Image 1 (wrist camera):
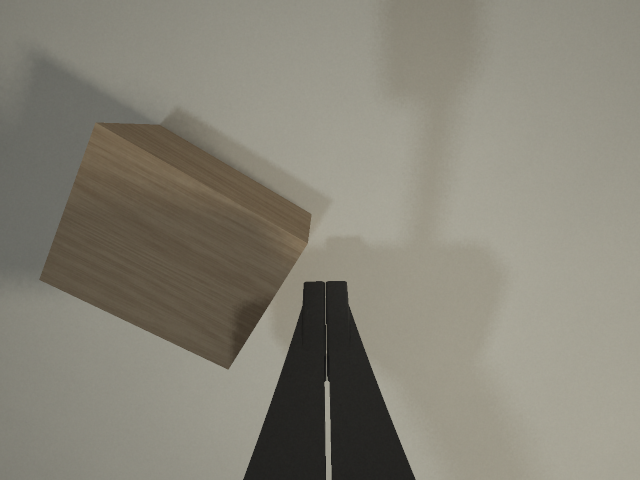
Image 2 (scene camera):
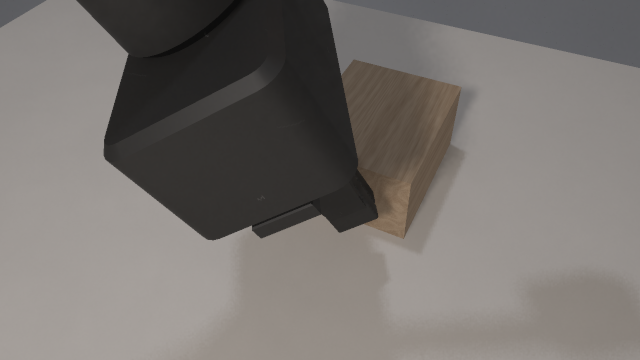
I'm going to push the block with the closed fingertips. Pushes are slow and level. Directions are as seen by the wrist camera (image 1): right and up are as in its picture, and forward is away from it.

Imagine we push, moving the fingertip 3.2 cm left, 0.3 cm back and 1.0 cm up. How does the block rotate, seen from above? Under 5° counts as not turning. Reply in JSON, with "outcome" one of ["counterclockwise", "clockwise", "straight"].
{"outcome": "straight"}

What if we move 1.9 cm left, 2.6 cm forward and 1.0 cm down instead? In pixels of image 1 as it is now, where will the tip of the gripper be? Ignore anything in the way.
(284, 307)

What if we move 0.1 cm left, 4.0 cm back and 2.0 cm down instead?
(322, 398)

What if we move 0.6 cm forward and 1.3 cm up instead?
(325, 262)

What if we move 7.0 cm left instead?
(145, 295)

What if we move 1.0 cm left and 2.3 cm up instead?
(300, 235)

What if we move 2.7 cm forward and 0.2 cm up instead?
(324, 282)
